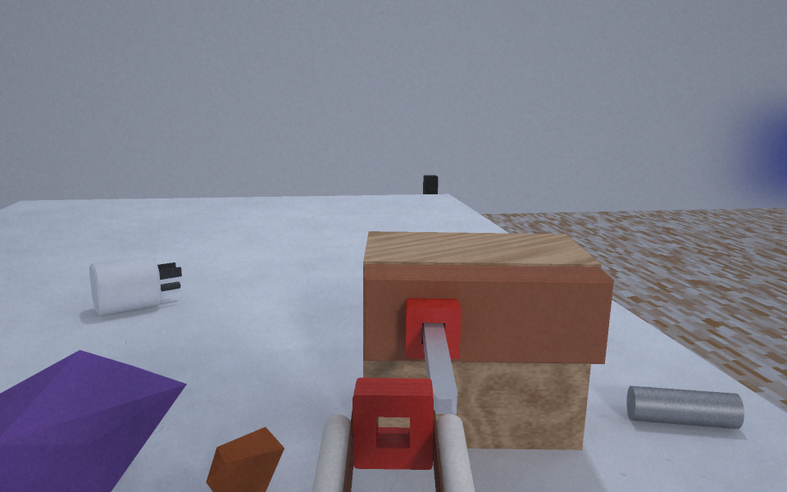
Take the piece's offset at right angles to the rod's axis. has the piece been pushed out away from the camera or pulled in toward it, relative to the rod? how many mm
pulled in toward the camera, 4 mm
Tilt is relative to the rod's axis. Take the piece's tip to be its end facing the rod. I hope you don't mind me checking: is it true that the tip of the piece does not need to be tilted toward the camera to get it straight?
No
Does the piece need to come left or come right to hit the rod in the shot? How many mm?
Right, 13 mm
